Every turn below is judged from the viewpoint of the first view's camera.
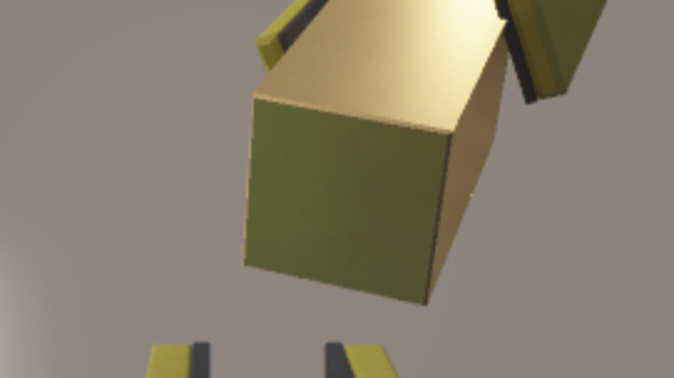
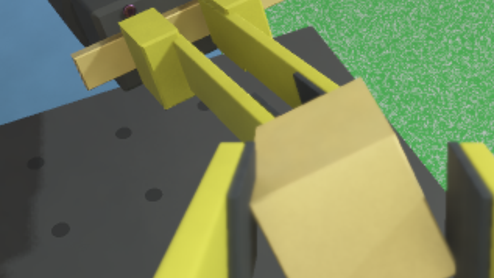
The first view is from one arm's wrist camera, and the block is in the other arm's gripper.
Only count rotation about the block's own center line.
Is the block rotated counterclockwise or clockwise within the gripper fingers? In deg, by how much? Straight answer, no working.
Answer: 25.6° clockwise
